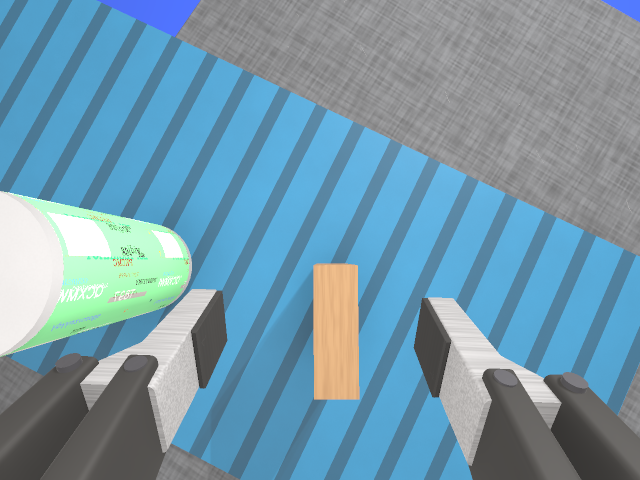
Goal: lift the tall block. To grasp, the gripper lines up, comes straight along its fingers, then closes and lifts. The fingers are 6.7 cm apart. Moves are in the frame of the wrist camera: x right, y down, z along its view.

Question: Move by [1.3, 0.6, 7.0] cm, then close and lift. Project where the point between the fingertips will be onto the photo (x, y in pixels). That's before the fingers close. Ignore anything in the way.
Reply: [343, 298]

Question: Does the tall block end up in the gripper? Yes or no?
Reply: Yes
